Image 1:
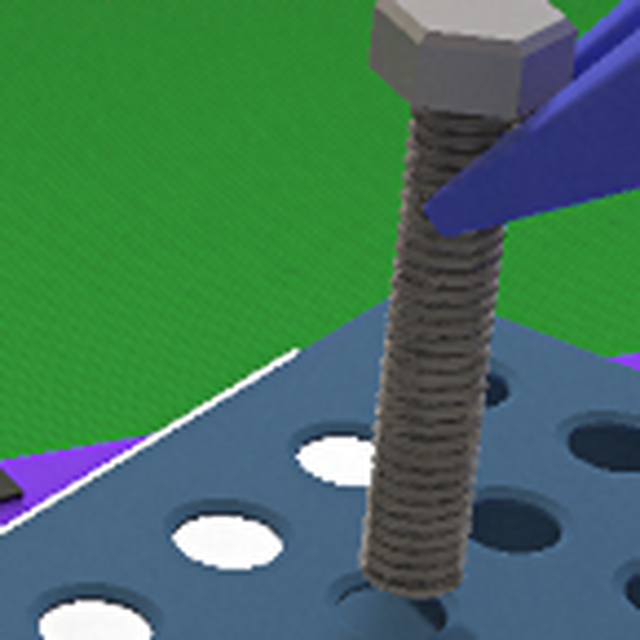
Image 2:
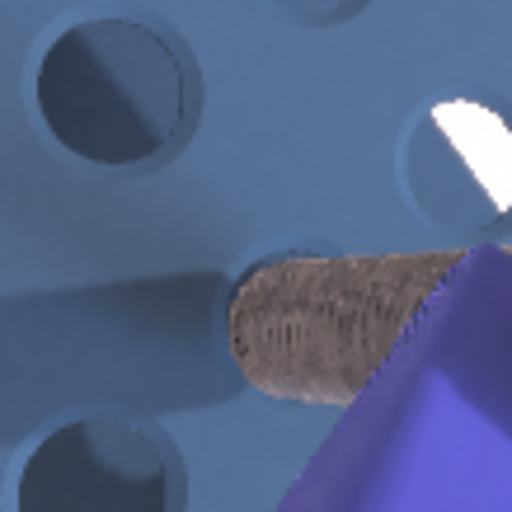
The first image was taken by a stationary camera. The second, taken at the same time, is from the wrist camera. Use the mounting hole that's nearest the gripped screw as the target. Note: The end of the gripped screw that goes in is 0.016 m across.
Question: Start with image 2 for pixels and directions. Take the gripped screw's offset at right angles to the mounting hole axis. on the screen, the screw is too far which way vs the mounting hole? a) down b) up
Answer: a
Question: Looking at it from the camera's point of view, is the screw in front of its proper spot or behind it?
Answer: front
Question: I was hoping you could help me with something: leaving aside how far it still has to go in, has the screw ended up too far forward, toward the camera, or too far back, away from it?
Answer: forward
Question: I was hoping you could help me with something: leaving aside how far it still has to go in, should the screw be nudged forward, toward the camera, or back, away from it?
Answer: back
